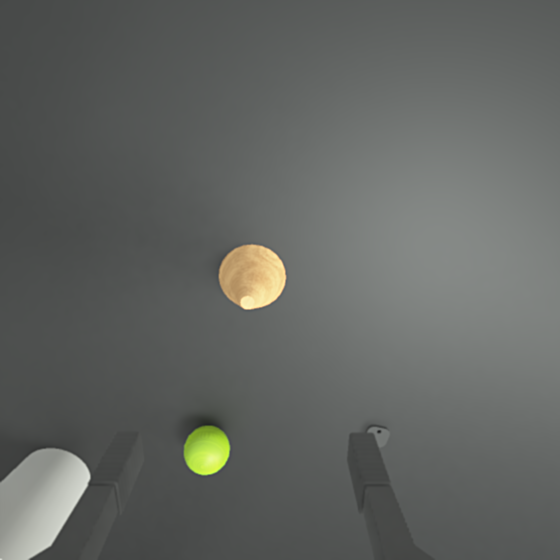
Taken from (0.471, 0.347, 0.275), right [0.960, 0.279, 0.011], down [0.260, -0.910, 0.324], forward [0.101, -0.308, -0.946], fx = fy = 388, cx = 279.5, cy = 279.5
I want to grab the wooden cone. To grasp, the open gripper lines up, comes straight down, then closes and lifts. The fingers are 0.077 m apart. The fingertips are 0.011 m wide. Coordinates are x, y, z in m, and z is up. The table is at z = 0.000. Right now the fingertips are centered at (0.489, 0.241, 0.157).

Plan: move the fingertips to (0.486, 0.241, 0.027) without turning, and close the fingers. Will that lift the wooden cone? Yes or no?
No

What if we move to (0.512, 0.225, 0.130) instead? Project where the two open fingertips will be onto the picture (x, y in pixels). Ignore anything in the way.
(205, 441) and (372, 441)

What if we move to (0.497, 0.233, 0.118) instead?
(182, 401) and (342, 402)

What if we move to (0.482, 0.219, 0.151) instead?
(120, 472) and (309, 472)

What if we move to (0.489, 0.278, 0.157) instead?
(161, 362) and (383, 364)

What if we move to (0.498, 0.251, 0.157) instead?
(171, 431) and (378, 432)

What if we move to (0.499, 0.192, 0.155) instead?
(148, 538) and (330, 538)

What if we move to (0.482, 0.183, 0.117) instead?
(134, 473) and (283, 473)
